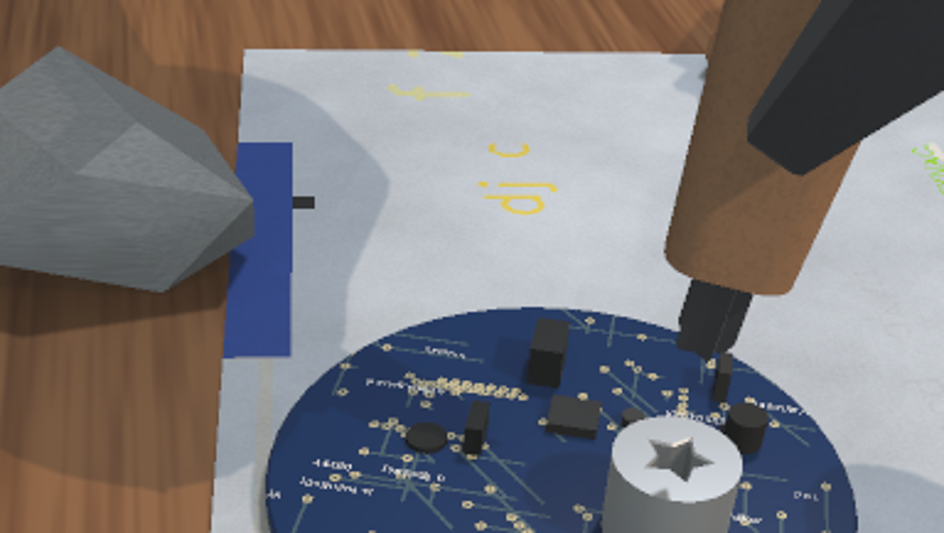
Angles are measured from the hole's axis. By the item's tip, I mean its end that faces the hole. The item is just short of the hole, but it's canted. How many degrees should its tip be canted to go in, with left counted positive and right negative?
-6.9°
